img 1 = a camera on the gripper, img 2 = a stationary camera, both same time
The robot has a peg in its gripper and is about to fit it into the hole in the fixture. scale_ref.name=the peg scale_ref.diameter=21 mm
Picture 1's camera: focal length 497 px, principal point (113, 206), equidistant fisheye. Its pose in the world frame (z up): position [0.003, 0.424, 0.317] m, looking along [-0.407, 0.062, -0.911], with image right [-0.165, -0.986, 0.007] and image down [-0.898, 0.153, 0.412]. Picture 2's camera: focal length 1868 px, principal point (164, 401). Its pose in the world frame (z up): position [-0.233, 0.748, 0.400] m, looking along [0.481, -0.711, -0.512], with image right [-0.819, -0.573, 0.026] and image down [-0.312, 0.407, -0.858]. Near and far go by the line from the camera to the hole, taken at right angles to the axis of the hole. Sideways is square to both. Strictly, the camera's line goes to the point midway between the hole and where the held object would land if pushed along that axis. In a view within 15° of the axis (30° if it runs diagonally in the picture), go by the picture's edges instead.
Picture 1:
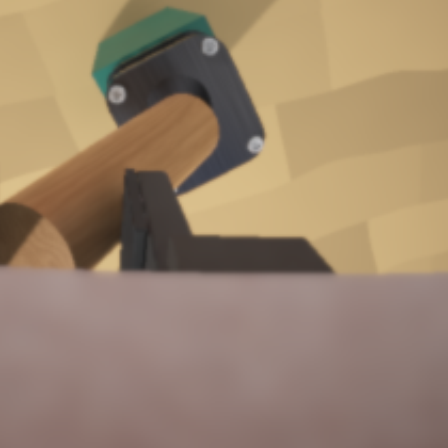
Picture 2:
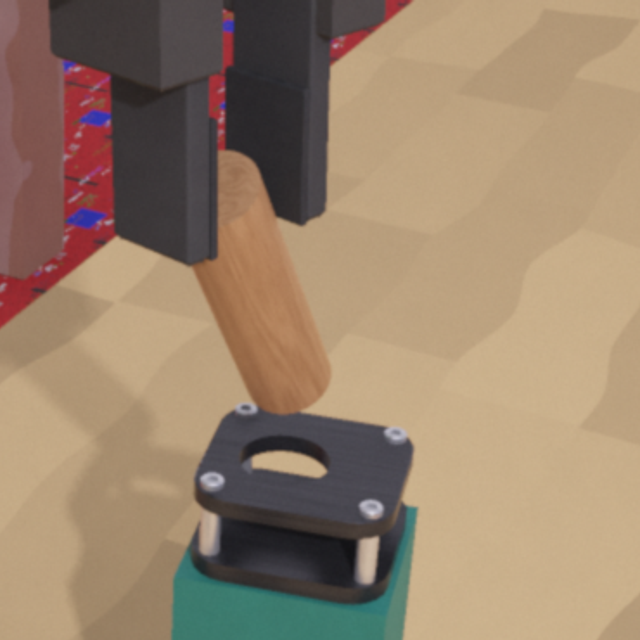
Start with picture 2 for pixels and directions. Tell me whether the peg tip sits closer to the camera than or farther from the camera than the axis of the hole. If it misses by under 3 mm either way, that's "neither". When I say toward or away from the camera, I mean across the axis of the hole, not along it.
neither
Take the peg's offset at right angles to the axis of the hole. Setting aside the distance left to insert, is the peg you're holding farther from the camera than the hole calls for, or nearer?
Nearer
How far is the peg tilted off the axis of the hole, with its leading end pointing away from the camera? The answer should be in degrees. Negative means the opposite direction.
27.8
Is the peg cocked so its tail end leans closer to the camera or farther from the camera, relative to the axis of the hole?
closer
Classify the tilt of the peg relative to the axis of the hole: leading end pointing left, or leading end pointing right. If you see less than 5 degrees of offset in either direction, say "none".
right
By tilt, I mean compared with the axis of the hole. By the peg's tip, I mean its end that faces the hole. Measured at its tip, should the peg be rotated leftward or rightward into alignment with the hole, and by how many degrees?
Leftward, 14.7°
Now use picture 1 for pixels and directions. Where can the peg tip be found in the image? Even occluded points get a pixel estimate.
(185, 128)
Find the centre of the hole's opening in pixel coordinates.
(179, 107)
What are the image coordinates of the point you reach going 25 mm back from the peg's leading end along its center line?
(147, 158)
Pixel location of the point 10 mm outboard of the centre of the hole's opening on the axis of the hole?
(183, 114)
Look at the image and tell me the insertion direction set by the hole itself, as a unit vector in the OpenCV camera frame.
[-0.01, -0.41, 0.91]
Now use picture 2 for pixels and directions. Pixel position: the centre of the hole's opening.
(284, 459)
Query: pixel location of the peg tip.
(288, 376)
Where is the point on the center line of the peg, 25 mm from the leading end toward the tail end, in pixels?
(264, 318)
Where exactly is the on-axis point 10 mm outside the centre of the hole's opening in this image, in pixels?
(287, 425)
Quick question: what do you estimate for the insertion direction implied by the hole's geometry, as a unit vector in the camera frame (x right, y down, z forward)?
[-0.03, 0.86, 0.51]
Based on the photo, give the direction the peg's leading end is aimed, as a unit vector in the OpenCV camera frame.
[0.27, 0.52, 0.81]
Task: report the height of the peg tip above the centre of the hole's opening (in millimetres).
24.5
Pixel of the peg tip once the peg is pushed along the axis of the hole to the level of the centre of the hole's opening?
(282, 462)
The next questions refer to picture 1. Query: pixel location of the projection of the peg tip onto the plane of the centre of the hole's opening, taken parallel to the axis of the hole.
(175, 109)
